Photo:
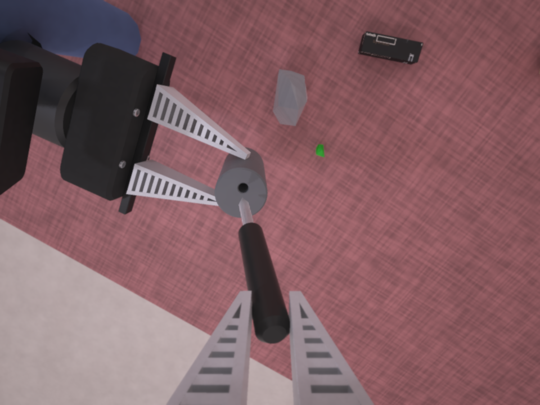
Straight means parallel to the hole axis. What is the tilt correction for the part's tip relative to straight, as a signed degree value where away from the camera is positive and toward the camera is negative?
+5.6°
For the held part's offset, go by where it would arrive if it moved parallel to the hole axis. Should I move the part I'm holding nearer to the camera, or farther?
I should move it nearer.
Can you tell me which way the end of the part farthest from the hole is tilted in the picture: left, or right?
Right
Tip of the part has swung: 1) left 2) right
1
